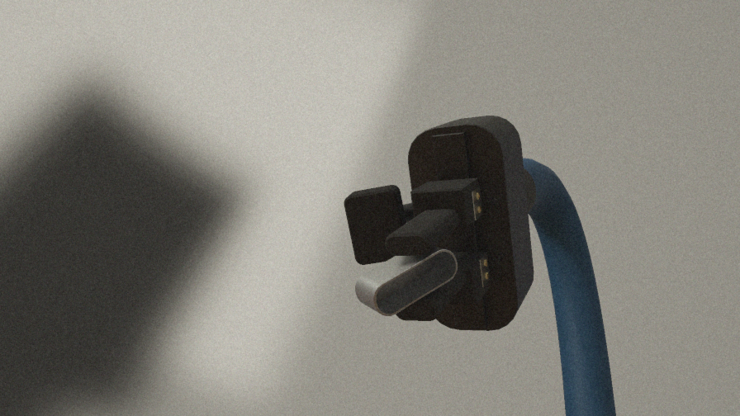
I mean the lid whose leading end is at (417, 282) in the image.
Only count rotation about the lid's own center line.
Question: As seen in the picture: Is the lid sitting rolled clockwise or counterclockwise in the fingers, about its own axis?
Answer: Counterclockwise

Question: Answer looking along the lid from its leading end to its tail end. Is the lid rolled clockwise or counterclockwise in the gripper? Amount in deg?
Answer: Counterclockwise, 15.7 deg

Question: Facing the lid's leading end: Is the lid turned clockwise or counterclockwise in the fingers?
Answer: Counterclockwise
